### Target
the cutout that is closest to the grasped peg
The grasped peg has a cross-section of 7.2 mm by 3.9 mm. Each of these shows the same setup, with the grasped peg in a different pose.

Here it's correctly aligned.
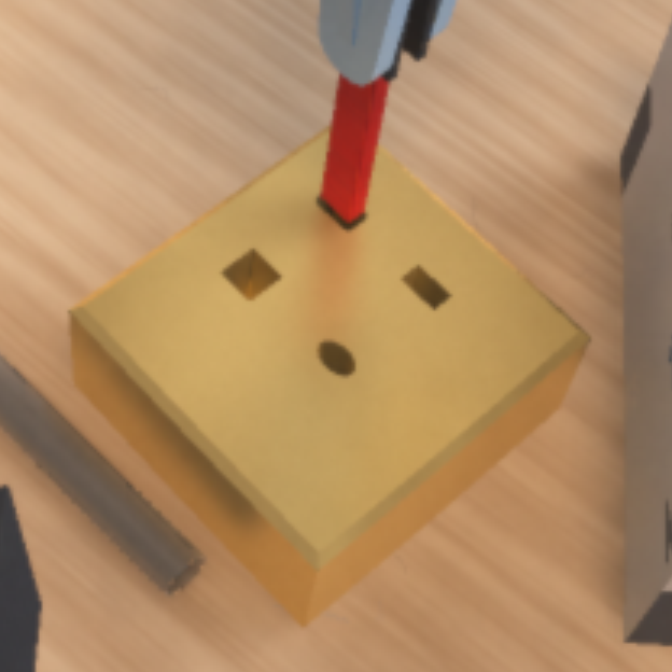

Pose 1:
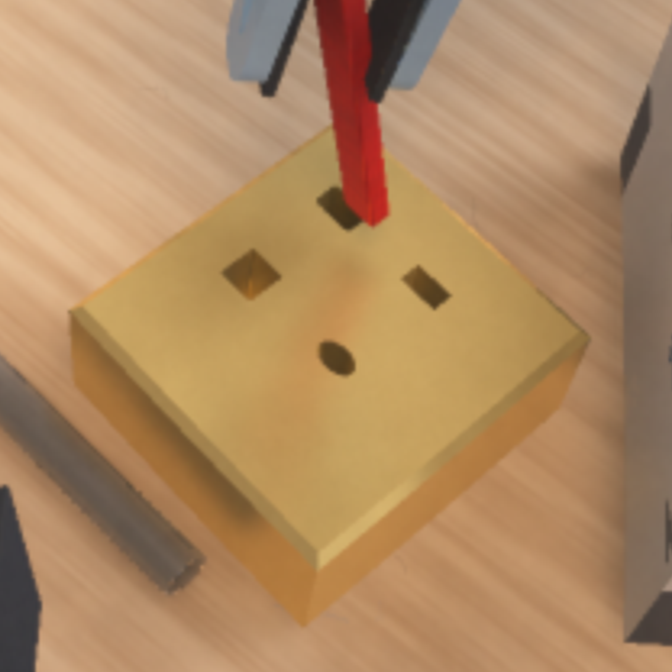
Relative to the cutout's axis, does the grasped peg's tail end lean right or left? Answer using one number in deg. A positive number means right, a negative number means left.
-9
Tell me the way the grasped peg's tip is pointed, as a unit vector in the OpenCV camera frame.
[0.11, 0.54, 0.84]
